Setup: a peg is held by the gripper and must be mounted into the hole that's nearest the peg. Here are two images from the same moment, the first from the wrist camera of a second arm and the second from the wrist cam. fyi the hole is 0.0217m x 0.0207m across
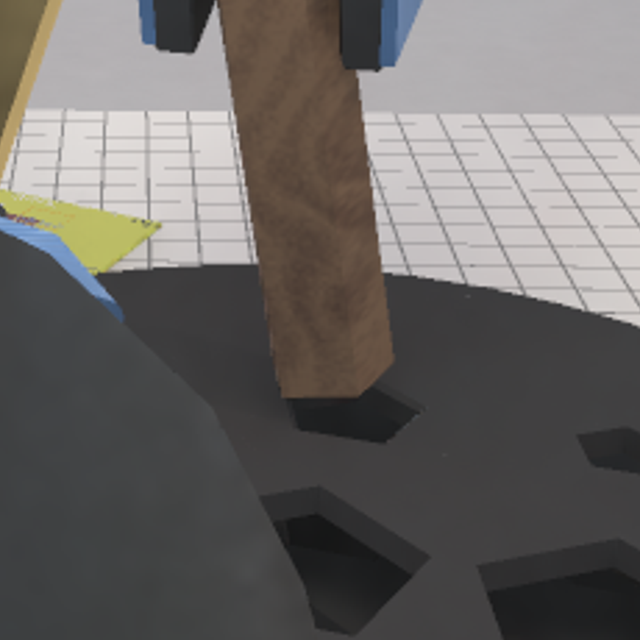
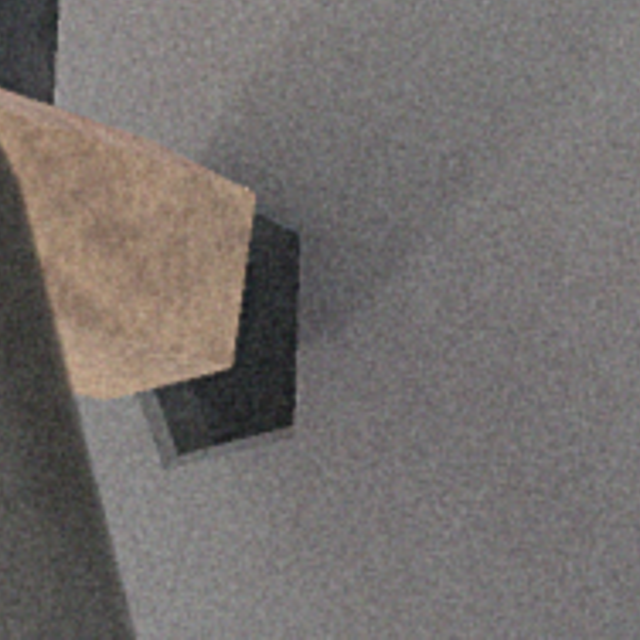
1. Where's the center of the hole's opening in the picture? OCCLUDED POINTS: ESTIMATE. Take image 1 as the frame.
(350, 406)

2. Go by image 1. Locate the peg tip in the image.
(329, 374)

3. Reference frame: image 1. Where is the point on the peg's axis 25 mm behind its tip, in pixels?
(309, 234)

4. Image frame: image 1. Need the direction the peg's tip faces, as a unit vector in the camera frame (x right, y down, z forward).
[0.19, 0.91, 0.37]

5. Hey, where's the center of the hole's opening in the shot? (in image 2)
(203, 316)

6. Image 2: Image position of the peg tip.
(162, 271)

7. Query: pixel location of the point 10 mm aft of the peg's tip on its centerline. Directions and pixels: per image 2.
(64, 242)

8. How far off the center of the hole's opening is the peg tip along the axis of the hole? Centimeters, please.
0.56 cm

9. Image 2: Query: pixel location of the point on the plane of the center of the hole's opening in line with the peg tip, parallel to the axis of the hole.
(220, 275)

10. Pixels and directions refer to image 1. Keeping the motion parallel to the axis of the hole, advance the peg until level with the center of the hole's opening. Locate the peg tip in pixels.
(327, 404)

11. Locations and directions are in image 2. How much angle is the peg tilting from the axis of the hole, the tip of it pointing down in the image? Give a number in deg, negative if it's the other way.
9

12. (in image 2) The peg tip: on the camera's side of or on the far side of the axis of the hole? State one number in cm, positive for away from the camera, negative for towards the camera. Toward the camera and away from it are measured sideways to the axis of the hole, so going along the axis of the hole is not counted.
-0.19

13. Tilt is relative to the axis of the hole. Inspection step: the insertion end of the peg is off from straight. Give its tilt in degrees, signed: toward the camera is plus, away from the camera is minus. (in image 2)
-6°

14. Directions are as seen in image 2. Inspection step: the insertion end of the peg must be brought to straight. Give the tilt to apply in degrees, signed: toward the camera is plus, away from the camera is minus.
6°
